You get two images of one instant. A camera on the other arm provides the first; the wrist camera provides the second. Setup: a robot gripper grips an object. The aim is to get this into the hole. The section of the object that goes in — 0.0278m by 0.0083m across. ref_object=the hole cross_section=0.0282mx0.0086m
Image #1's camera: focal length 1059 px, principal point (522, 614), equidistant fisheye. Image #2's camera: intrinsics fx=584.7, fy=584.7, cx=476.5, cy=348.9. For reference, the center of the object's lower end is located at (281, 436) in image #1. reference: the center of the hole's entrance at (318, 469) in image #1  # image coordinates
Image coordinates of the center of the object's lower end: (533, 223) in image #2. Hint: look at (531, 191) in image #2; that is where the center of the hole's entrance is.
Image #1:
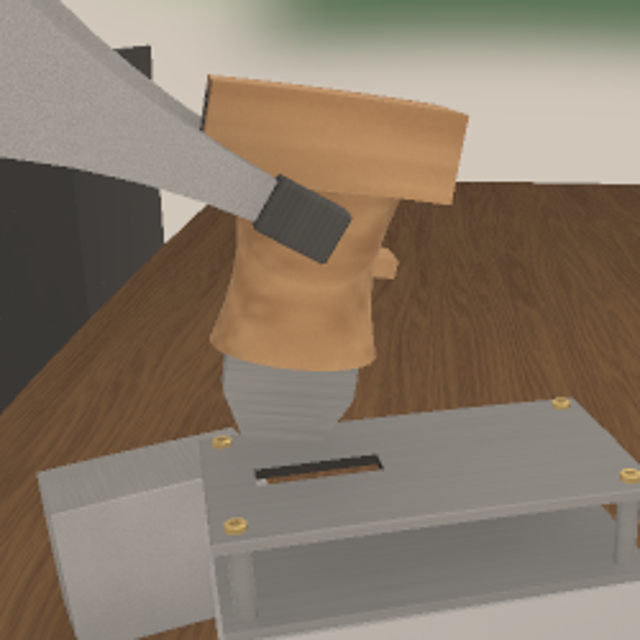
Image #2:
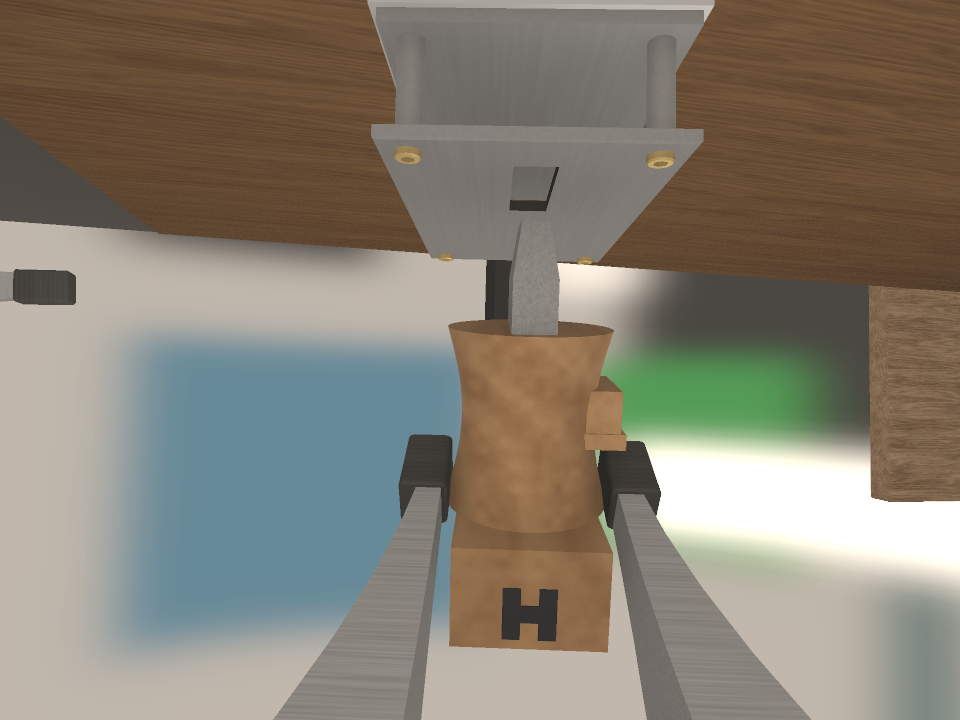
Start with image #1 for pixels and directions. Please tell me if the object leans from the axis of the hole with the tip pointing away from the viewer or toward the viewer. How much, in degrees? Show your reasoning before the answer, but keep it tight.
If it were straight, the object would be seen about 68° from end-on
It's seen about 69° from end-on
Its tail end leans 69 - 68 = 1° away from the viewer, so its tip points toward the viewer
Answer: Toward, 1 degree

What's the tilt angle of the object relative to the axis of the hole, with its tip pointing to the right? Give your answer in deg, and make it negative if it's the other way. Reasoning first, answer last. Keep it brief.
Tip at (281, 436)
50 mm back along its center line: (313, 209)
If it were straight, that would be at (265, 209)
The difference has a component of 47.6 px to the right
At about 4.96 px/mm, that's 47.6 / 4.96 = 9.6 mm
Its tail end leans asin(9.6 / 50) = 11° that way, so its tip points to the left
Answer: -11

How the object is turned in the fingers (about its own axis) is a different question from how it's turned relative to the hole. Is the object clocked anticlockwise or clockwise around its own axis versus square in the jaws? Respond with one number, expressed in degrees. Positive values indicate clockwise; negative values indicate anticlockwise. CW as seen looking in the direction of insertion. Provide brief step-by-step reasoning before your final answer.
Across its tip, its midline runs from (242, 434) to (319, 438)
Square in the fingers, that would run from (242, 434) to (319, 438)
So it's rolled about 0°
Answer: 0

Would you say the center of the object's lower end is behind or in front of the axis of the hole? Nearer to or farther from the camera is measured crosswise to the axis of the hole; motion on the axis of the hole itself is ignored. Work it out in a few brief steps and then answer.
Image #1: tip at (281, 436), hole at (318, 469)
Image #2: tip at (533, 223), hole at (531, 191)
Let g be the gap along the axis, d the offset away from image #1's camera, and s the offset to the right in image #1
s ≈ -7.6 mm
In image #1 it looks 8.0 mm out along the axis: 0.91 g + 0.41 d + 0.01 s = 8.0
In image #2 it looks 0.5 mm across the axis (right is positive): 0.99 d - 0.15 s = 0.5
Solving: g = 9.2 mm, d = -0.6 mm
Answer: In front

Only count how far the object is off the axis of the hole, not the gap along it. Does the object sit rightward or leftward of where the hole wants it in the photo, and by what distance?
Leftward, 7.6 mm
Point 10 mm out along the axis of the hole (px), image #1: (315, 428)
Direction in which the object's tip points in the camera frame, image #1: [-0.20, 0.86, 0.47]
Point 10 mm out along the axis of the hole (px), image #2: (530, 237)
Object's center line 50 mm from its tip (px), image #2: (525, 466)
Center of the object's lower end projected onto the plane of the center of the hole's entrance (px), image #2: (534, 178)
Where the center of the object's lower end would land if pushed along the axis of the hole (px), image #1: (284, 473)

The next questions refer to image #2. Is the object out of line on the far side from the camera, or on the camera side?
On the camera side, 7.6 mm.
